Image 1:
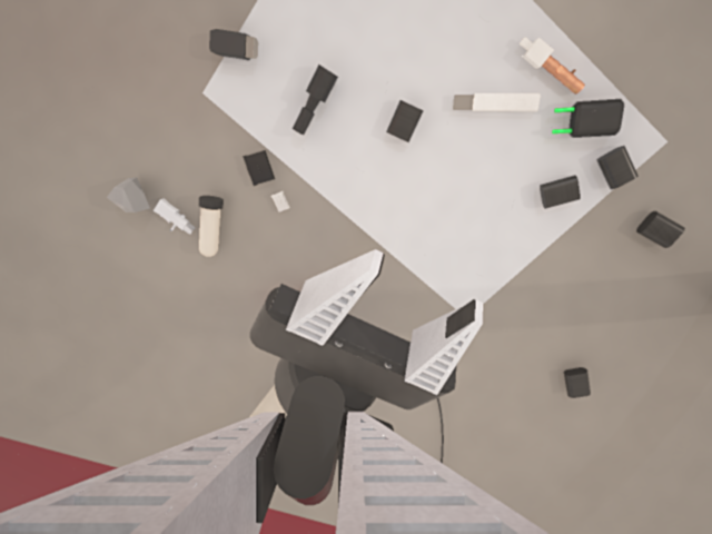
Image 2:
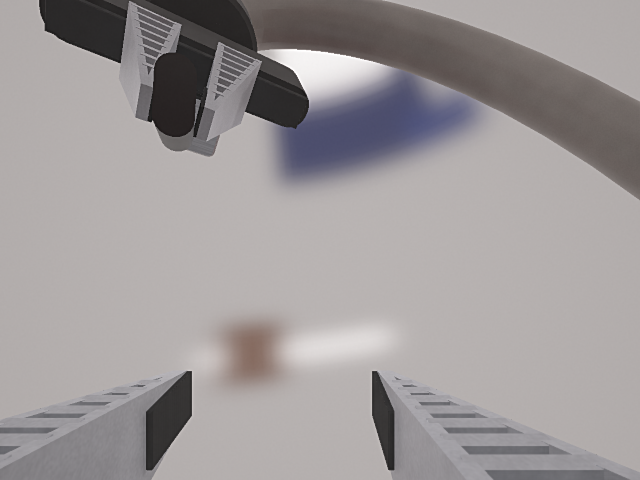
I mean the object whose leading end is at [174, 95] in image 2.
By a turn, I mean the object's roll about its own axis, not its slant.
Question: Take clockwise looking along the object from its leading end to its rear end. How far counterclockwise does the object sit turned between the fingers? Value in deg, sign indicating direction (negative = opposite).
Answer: +11

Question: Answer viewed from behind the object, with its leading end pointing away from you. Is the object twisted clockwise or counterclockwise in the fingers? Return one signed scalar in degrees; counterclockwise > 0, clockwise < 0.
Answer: -11

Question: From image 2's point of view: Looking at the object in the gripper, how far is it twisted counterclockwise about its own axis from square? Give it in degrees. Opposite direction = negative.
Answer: +11

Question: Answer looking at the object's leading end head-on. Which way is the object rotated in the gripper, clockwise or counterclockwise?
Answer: counterclockwise
